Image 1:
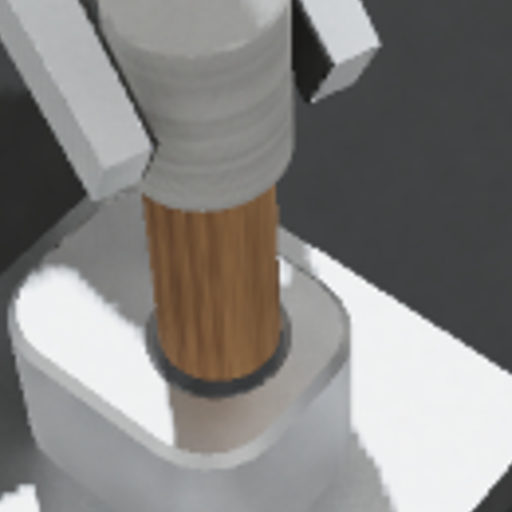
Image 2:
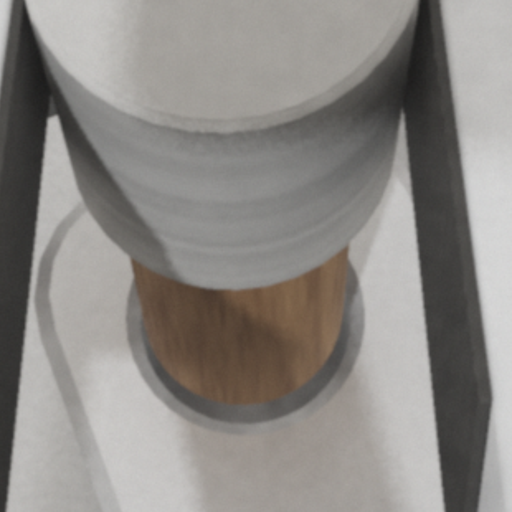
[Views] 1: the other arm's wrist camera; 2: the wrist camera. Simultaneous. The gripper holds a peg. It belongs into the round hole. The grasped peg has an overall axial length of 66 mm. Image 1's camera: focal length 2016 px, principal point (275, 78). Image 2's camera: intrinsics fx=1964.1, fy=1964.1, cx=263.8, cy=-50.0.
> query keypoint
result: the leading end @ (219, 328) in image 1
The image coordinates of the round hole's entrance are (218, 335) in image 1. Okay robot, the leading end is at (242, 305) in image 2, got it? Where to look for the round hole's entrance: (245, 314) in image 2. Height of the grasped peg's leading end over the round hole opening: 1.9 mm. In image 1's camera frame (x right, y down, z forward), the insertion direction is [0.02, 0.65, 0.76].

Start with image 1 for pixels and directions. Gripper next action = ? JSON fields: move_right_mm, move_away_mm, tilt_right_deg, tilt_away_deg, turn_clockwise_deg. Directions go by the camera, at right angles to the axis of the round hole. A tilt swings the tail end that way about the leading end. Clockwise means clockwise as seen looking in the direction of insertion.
{"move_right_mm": -0.3, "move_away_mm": 0.1, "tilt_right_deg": 0, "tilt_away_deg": 0, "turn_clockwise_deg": 0}
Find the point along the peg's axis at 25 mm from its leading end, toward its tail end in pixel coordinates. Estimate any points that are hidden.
(210, 213)
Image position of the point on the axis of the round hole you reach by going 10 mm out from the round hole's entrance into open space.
(214, 291)
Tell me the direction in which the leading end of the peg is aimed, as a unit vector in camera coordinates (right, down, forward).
[0.02, 0.65, 0.76]
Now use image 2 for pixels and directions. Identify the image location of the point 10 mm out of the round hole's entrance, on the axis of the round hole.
(243, 278)
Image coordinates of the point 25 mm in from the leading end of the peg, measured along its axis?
(236, 203)
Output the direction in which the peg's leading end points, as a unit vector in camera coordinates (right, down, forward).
[0.01, 0.44, 0.90]
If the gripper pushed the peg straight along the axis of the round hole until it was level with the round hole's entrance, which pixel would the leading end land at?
(243, 312)
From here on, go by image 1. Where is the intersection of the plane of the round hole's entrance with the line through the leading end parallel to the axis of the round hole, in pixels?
(220, 336)
